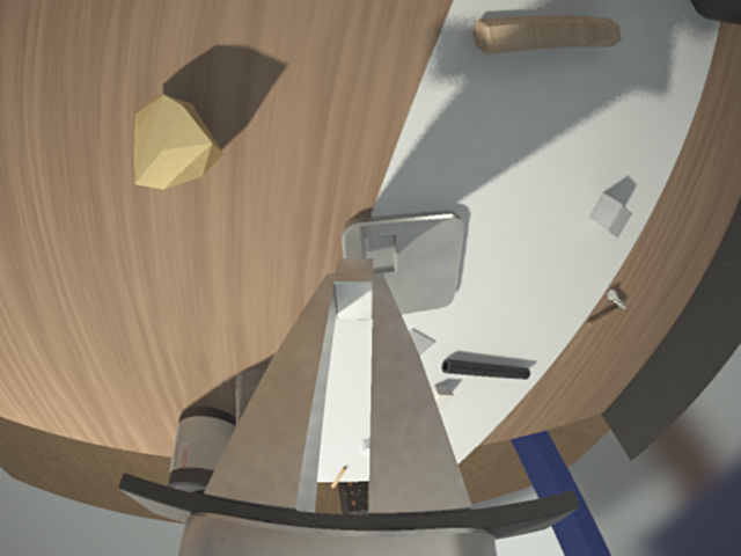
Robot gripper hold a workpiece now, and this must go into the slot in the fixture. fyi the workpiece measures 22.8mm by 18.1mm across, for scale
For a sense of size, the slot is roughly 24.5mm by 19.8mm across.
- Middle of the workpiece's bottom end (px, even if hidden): [356, 275]
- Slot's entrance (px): [379, 256]
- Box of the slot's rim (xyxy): [361, 236, 395, 276]
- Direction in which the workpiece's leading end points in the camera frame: [0.00, -0.58, 0.82]
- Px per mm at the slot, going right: 1.7
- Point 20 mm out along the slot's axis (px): [386, 275]
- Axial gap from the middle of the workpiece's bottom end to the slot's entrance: 16.0 mm
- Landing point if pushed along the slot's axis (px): [352, 260]
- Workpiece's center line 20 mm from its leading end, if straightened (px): [362, 298]

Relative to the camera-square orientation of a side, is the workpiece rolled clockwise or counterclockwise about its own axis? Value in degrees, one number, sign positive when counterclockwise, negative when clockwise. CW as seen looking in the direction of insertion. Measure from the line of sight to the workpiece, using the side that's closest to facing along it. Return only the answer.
7

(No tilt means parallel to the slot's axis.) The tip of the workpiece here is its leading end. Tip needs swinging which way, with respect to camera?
Toward the camera.

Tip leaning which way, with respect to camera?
Away from the camera.
